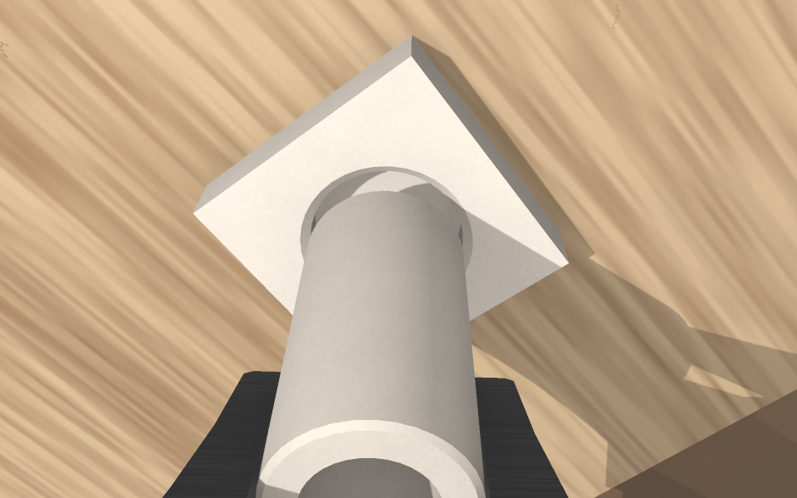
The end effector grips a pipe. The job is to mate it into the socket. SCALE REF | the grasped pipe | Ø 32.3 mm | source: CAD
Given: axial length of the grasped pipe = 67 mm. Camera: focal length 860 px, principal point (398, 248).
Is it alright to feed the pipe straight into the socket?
Yes. It's lined up and straight, so push it straight in.
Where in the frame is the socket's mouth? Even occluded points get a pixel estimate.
(386, 244)
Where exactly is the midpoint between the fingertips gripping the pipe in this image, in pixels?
(378, 384)
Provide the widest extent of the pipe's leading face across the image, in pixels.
157 px
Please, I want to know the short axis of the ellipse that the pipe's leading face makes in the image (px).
133 px
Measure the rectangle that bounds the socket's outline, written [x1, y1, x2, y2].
[309, 175, 463, 307]
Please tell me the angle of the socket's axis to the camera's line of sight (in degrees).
31°
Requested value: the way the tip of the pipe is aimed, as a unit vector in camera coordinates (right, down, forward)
[0.02, -0.51, 0.86]
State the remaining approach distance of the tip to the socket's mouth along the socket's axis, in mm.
6.5 mm
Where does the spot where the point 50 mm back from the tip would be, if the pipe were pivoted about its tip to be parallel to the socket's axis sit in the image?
(374, 428)
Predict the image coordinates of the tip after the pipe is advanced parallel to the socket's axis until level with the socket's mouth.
(386, 244)
